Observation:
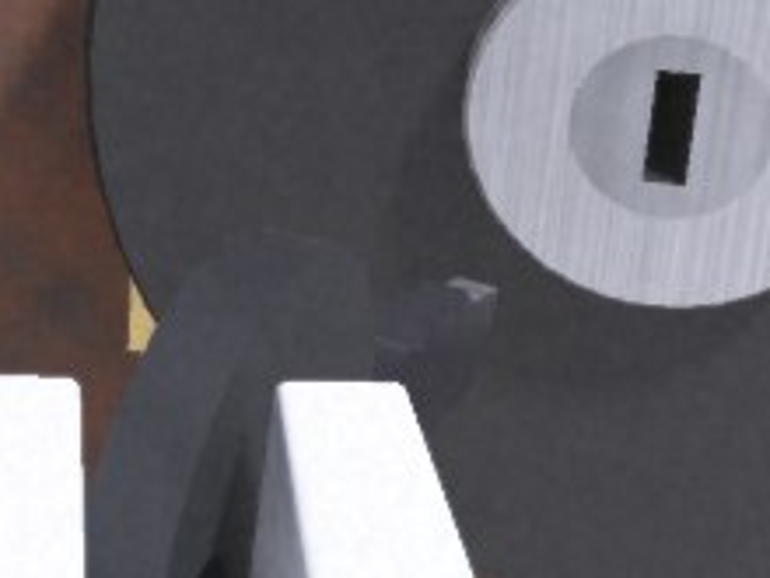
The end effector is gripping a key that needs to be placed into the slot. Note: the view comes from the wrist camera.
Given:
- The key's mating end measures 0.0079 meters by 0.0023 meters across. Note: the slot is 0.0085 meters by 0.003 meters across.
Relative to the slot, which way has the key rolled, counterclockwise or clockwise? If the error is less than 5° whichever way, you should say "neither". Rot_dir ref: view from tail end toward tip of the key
neither
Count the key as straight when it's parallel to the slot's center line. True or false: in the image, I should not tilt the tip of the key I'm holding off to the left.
False
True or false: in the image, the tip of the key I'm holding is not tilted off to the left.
True
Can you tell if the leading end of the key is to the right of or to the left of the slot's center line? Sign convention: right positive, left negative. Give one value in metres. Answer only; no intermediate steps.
-0.013
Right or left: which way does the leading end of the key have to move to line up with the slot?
Right
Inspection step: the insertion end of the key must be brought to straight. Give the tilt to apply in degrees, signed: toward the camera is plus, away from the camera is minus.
16.2°
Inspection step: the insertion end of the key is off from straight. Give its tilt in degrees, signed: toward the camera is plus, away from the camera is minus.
-16.2°
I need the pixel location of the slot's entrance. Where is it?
x=671, y=128
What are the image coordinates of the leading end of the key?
x=474, y=302
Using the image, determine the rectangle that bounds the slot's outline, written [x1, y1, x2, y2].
[641, 69, 701, 186]
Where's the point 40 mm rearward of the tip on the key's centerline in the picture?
x=206, y=552
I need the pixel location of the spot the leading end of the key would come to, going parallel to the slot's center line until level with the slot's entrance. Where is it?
x=478, y=120
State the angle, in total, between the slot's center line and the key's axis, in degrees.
20.2°
